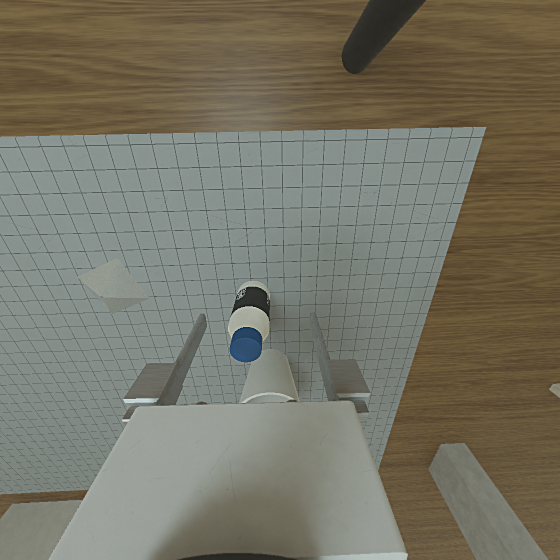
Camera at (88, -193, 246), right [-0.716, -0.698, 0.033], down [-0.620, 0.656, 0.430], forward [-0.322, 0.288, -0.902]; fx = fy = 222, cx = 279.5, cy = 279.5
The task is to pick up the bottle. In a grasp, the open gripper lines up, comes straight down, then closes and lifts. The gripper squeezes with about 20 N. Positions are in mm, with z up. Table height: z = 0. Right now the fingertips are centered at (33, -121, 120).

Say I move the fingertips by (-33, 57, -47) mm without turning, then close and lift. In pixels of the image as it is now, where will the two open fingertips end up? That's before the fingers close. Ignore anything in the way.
(211, 345) and (282, 343)

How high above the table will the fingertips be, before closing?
73 mm

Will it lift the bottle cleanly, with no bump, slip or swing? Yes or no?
No
